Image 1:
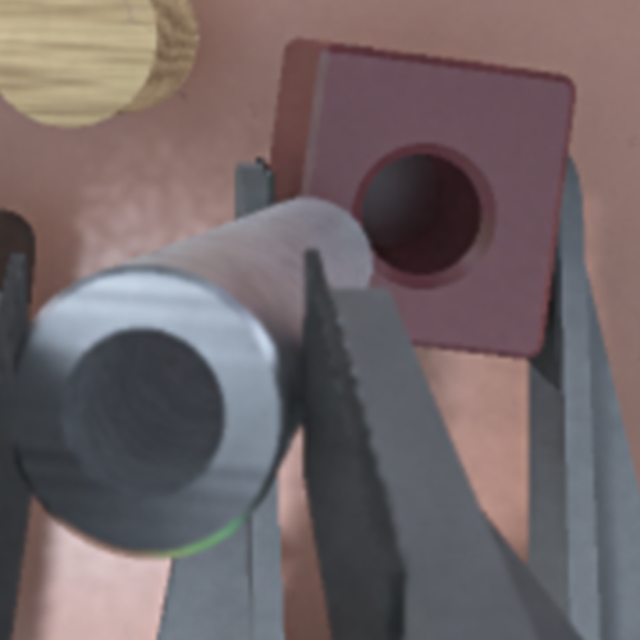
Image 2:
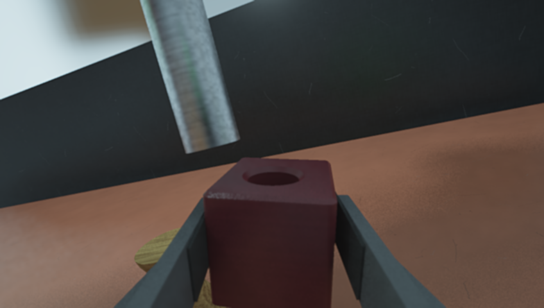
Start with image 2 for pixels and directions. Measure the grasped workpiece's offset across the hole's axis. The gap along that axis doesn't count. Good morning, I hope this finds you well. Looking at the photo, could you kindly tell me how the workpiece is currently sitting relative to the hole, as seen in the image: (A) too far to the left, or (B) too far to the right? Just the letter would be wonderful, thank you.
A
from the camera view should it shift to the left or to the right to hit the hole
to the right
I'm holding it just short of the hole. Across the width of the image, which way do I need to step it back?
To the right.
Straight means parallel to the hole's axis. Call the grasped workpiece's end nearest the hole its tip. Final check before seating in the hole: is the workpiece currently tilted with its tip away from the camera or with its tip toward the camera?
It is tilted with its tip 8° toward the camera.
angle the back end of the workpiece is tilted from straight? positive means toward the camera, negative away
-8°
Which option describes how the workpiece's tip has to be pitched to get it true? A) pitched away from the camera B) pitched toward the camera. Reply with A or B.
A
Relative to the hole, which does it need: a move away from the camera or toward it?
away
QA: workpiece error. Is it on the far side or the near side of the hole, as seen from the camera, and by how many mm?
Near side, 2 mm
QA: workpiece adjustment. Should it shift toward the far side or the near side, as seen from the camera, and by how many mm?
Far side, 2 mm
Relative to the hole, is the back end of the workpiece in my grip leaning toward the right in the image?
No
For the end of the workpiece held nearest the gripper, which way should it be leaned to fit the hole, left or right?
right
